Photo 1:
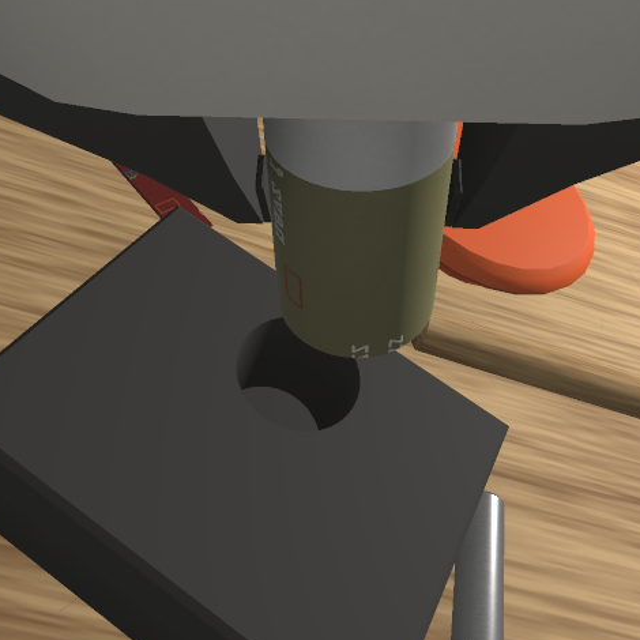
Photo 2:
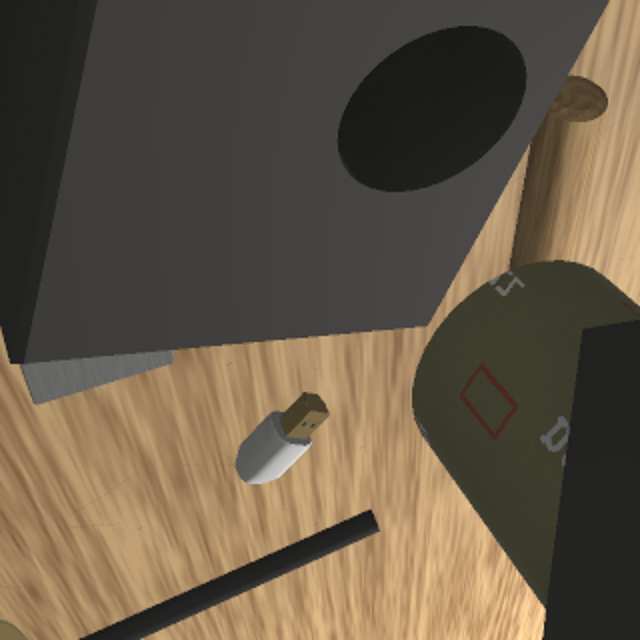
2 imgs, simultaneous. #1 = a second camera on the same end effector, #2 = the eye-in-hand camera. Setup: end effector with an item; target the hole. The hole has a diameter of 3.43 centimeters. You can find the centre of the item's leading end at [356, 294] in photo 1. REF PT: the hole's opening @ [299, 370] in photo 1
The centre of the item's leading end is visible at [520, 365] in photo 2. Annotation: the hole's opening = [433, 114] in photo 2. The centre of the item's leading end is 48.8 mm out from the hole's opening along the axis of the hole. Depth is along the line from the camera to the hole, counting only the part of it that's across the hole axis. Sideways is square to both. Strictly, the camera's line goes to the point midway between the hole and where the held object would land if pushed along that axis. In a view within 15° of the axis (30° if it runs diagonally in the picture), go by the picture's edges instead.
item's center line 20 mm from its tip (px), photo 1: [357, 226]
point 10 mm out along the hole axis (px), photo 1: [309, 351]
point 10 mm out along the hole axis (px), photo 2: [460, 153]
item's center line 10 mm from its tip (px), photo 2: [559, 408]
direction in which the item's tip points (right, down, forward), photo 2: [-0.38, -0.49, 0.79]
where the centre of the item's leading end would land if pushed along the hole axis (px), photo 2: [377, 136]
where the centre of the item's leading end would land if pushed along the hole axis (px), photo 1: [297, 405]

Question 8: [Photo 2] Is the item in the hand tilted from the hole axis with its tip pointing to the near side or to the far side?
far side

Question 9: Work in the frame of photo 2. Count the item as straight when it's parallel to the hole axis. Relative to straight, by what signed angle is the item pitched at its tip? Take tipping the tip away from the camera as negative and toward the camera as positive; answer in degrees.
-15°

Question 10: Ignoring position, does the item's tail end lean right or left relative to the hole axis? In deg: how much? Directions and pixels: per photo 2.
8 degrees right

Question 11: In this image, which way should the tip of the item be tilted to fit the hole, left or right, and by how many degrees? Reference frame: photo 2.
Right, 8 degrees

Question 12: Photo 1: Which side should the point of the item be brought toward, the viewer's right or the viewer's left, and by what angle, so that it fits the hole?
The viewer's left, 17°
